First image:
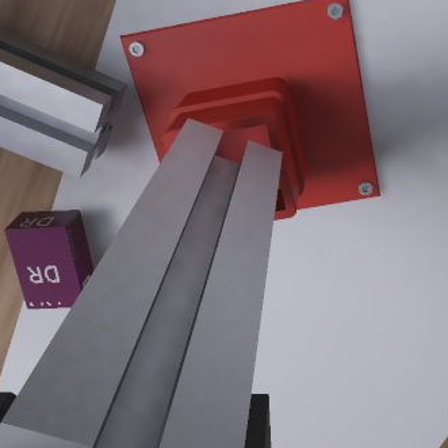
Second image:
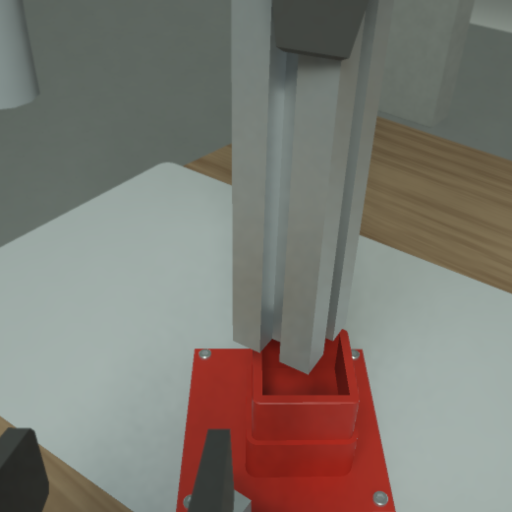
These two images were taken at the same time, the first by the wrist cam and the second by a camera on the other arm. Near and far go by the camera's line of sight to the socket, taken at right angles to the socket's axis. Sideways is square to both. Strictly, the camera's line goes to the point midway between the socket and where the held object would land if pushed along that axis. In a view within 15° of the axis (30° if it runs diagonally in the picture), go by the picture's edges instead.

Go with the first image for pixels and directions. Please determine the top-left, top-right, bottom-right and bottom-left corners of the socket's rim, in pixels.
[173, 140], [265, 124], [285, 209], [198, 224]

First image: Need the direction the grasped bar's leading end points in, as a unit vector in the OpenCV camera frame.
[-0.02, -0.42, 0.91]

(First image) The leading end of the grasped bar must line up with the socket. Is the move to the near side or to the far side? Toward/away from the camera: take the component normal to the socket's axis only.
far side

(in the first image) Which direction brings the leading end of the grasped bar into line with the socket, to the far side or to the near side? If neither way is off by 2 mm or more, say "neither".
far side

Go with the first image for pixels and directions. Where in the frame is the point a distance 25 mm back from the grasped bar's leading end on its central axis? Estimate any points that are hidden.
[208, 212]

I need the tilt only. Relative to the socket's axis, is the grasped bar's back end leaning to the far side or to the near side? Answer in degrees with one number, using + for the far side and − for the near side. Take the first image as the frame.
-1

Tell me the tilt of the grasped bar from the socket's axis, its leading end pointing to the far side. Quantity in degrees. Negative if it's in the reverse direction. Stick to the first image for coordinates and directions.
+1

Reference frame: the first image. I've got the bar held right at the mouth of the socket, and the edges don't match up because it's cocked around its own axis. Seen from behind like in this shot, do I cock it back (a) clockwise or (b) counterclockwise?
b

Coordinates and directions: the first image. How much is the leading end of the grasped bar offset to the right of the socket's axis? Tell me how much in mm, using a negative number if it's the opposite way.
-2.8

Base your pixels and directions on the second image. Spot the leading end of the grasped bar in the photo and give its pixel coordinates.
[290, 331]

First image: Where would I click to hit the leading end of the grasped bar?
[220, 178]

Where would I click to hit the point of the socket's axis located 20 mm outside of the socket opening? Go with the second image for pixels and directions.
[307, 323]

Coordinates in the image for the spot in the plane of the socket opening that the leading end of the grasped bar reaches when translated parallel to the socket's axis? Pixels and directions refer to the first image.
[227, 160]

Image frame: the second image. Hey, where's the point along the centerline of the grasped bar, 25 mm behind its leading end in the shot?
[295, 276]

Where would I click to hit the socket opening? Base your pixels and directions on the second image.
[303, 362]

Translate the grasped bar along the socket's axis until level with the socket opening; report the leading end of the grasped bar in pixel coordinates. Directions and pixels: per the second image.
[288, 362]

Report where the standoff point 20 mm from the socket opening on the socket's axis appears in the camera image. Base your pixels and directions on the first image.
[222, 200]

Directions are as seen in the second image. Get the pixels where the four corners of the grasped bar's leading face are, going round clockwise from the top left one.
[276, 295], [346, 323], [308, 374], [232, 340]

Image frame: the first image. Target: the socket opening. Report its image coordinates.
[231, 176]

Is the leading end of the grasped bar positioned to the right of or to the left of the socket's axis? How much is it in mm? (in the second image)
5.7 mm left

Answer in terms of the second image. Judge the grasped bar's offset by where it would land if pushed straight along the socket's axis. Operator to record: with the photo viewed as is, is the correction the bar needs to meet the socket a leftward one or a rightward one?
Rightward
